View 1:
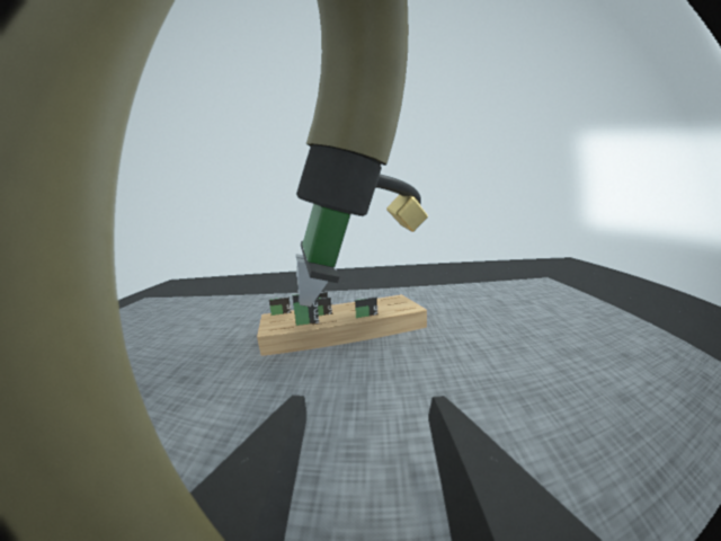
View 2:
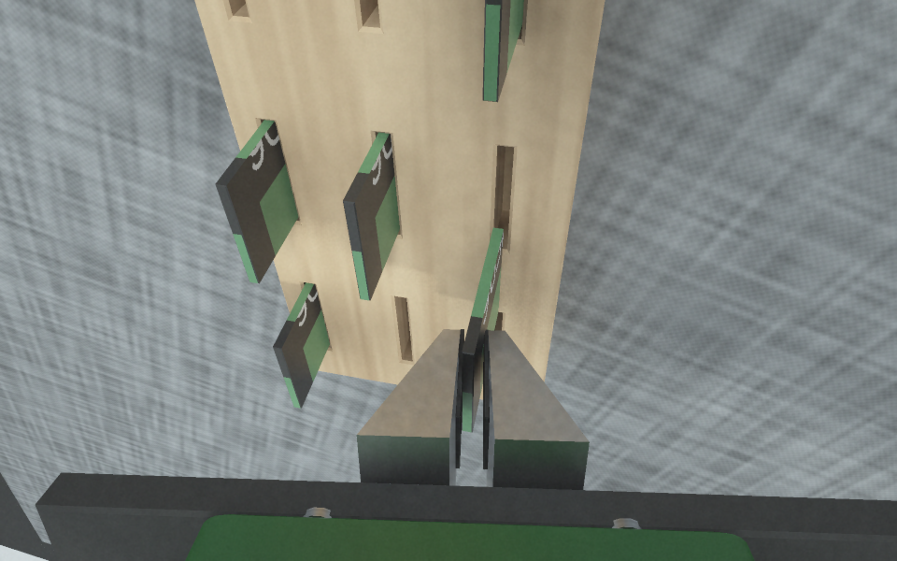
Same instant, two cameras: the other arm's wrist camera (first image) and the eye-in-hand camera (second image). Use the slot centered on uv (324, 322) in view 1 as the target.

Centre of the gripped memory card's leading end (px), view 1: (307, 324)
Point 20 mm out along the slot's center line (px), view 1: (322, 303)
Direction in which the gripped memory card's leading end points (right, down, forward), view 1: [0.05, 0.98, 0.21]
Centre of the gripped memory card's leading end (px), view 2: (496, 271)
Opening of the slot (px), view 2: (502, 203)
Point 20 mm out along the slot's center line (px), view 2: (483, 276)
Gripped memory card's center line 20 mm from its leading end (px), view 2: (479, 343)
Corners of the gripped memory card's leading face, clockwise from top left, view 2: (493, 227), (503, 228), (498, 310), (489, 308)
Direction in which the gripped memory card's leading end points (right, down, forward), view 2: [0.21, -0.70, 0.69]
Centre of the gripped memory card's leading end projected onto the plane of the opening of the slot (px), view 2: (496, 268)
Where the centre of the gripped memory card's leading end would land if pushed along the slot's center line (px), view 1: (307, 324)
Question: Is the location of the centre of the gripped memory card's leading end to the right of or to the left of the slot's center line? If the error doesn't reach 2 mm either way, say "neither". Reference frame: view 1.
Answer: Left
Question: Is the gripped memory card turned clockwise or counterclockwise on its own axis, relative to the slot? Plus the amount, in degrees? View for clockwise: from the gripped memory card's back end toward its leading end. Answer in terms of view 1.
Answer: 0°
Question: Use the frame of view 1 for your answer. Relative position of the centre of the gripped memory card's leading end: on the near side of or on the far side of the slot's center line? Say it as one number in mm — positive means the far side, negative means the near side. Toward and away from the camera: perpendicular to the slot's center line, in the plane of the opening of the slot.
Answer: -1.0
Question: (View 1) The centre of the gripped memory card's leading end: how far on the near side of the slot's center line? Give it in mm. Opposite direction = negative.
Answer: 1.0
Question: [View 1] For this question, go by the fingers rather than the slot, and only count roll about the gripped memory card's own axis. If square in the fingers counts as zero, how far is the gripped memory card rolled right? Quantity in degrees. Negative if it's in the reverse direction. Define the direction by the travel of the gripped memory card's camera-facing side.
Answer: 0
